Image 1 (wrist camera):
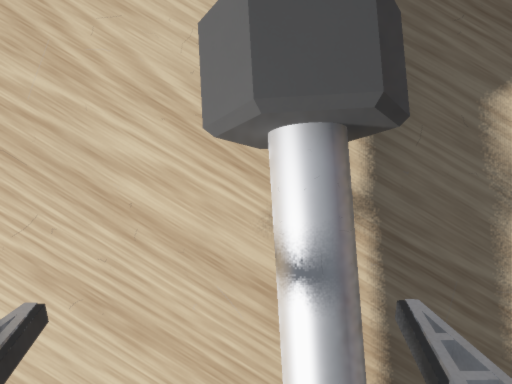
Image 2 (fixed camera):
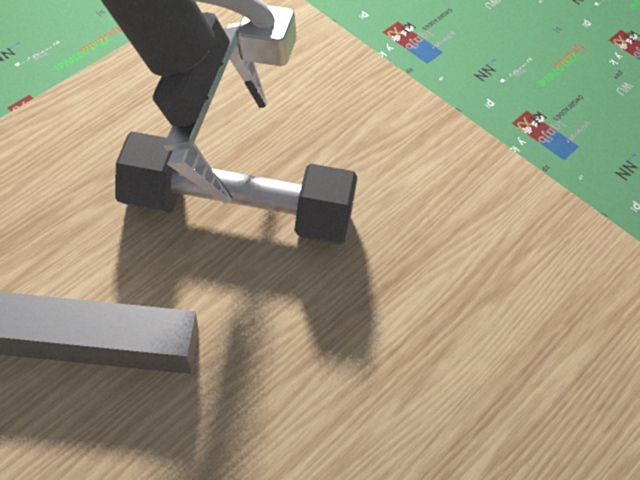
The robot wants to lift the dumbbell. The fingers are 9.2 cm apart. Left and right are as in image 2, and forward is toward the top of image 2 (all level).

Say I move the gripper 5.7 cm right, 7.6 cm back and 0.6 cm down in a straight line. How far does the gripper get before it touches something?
About 7.1 cm
